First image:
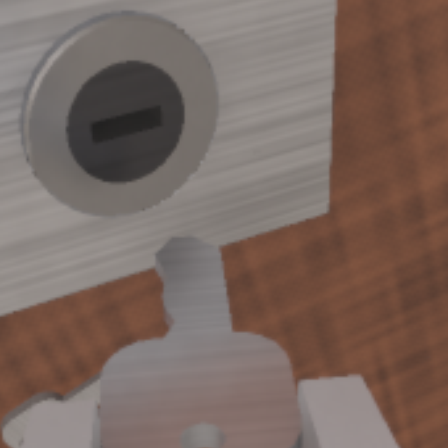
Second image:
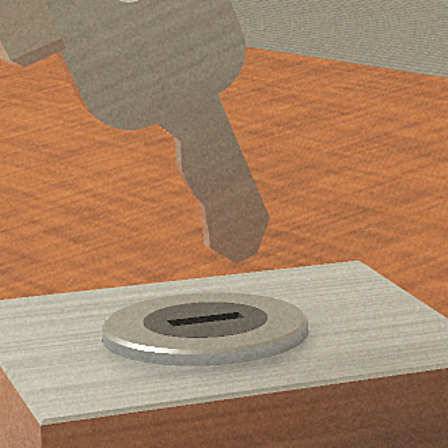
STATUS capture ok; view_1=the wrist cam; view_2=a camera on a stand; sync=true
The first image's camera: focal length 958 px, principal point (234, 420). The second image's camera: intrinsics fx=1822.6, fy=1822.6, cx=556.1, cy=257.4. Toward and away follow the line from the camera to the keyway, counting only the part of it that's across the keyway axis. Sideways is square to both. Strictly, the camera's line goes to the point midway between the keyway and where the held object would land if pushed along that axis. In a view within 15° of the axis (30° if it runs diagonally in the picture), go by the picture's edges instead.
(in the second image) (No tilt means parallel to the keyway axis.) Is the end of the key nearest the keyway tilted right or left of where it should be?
right

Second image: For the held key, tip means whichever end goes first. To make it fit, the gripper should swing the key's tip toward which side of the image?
Left

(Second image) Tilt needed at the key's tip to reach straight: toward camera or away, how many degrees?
Toward, 7°

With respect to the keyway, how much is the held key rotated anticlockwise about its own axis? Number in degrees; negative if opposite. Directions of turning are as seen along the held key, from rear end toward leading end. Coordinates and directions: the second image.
0

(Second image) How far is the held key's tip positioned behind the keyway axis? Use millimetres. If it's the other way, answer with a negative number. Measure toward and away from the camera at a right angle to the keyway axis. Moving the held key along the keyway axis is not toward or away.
-9.8

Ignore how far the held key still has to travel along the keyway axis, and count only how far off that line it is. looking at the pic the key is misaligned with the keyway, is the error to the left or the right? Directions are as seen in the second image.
to the right

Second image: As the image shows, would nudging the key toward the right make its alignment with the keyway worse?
Yes
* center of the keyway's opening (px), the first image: (126, 124)
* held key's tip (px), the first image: (182, 245)
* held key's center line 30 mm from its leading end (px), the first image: (201, 432)
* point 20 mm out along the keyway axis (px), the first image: (203, 207)
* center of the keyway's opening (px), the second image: (205, 319)
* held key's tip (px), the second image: (243, 256)
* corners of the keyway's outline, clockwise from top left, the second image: (166, 320), (237, 312), (244, 318), (172, 326)
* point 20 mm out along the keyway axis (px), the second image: (199, 148)
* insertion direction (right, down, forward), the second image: [-0.02, 0.97, 0.26]
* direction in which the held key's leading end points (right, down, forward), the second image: [0.30, 0.86, 0.41]
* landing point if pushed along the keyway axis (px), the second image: (246, 343)
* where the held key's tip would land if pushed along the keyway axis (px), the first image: (147, 204)

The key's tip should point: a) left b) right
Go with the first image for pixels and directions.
a
